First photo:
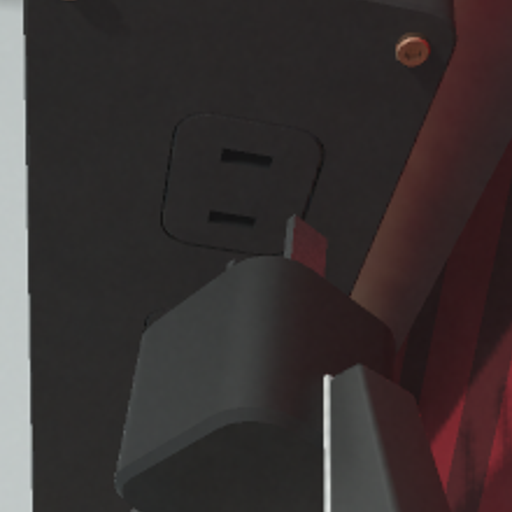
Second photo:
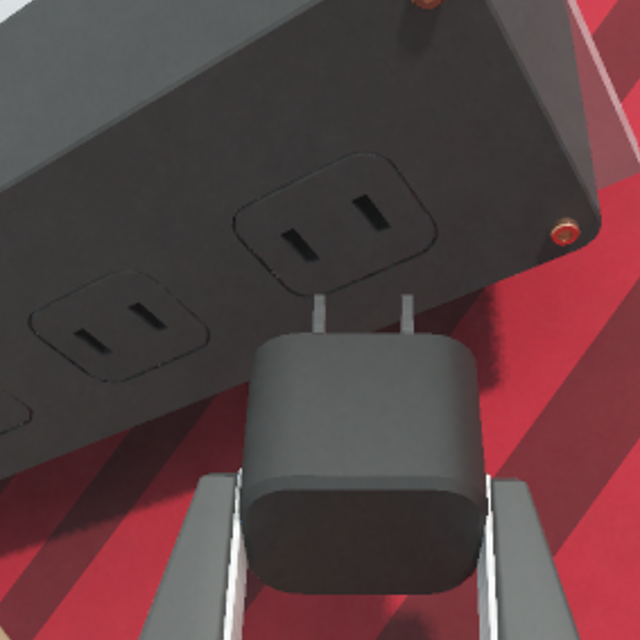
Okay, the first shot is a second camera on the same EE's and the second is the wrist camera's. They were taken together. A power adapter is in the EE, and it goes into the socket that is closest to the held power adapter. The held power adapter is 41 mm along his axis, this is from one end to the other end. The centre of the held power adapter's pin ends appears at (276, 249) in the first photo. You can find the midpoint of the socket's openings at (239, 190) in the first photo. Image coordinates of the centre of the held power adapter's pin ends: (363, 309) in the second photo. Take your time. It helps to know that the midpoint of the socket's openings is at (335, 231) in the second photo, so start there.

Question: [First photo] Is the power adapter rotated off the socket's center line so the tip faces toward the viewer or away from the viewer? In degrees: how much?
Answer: Away, 3°
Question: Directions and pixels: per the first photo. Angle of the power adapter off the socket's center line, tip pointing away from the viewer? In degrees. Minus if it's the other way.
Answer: 3
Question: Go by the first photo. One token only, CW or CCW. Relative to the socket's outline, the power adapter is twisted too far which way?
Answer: CW
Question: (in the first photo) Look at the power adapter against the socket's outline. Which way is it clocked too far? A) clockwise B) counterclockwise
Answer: A
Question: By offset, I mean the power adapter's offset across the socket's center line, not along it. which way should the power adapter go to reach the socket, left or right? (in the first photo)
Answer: left
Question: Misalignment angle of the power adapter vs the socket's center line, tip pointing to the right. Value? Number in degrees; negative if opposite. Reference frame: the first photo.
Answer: 3
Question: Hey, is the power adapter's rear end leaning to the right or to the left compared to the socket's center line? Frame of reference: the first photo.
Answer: Left
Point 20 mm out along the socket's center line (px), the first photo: (231, 295)
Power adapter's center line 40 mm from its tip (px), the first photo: (251, 486)
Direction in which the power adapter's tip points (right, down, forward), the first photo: [0.09, -0.84, 0.54]
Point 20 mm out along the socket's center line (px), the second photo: (331, 333)
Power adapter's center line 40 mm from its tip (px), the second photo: (363, 536)
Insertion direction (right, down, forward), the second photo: [0.01, -0.86, 0.50]
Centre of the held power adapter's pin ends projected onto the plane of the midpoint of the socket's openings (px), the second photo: (363, 251)
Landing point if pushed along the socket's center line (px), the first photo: (279, 190)
